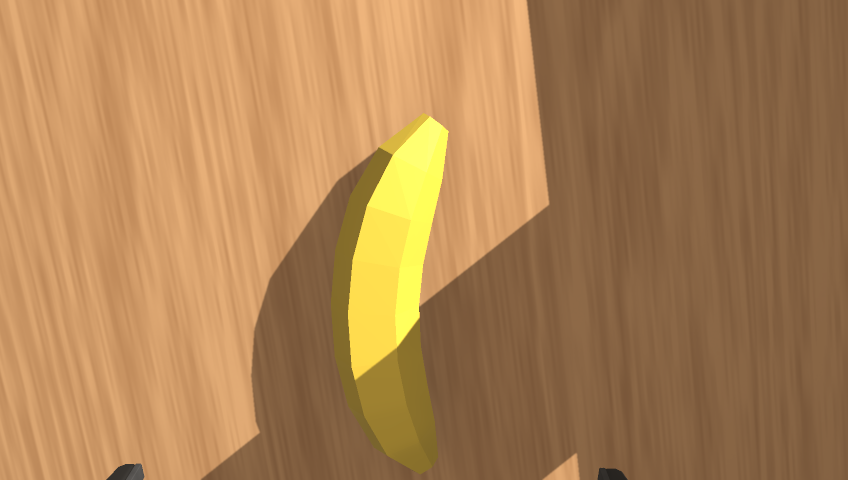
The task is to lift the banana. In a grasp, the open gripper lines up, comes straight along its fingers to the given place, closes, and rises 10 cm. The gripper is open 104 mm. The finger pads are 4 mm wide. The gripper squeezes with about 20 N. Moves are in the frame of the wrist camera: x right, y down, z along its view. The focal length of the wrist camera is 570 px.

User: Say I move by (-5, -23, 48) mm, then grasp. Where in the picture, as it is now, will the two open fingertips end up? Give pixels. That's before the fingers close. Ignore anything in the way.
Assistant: (203, 332) and (534, 336)

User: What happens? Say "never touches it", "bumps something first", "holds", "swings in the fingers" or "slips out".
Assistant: never touches it

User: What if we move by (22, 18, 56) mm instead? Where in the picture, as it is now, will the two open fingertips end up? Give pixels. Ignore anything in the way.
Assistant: (296, 455) and (612, 458)
